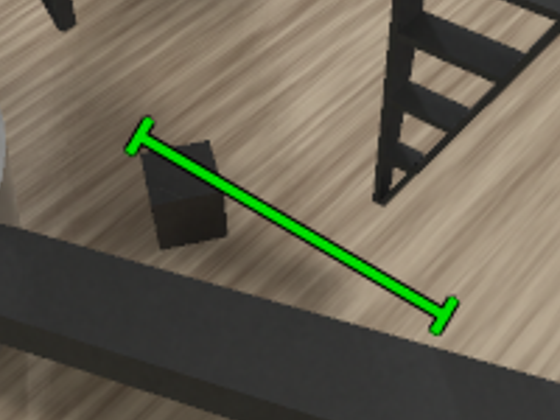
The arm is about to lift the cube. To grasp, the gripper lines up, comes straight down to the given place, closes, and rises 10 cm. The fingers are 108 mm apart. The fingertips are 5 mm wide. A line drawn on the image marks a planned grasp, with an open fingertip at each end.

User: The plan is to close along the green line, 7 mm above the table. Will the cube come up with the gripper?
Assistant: No
